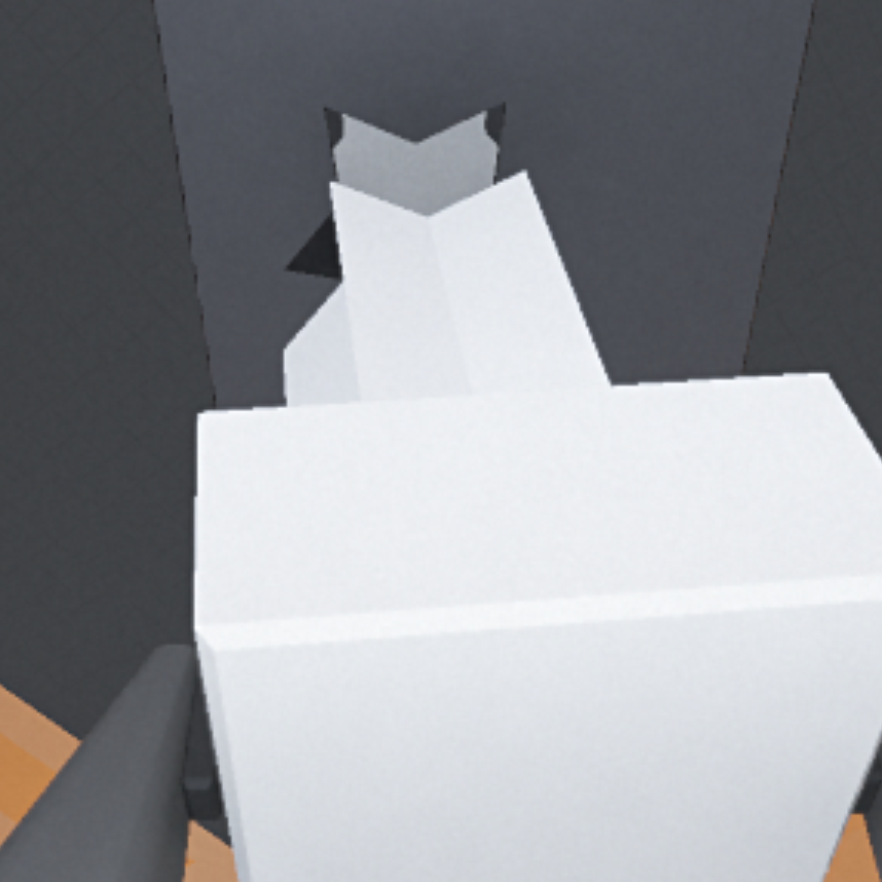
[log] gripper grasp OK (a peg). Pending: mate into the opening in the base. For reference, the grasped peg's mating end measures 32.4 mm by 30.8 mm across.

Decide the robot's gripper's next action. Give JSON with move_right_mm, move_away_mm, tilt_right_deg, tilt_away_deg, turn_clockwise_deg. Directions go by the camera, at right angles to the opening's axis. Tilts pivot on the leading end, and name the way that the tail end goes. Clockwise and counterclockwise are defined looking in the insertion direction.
{"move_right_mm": -0.8, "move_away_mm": 1.1, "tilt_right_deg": -5, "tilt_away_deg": 0, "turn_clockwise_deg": -1}

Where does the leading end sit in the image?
[427, 299]

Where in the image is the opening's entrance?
[417, 224]

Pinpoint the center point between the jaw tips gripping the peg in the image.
[517, 661]

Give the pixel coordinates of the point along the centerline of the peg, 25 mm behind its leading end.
[457, 430]

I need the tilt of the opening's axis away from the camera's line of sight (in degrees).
25.7

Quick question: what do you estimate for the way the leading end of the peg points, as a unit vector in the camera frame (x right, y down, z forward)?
[-0.10, -0.71, 0.69]

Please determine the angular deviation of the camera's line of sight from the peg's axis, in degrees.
29.5

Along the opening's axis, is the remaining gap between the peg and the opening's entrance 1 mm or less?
No

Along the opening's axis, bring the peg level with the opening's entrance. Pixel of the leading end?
[423, 215]
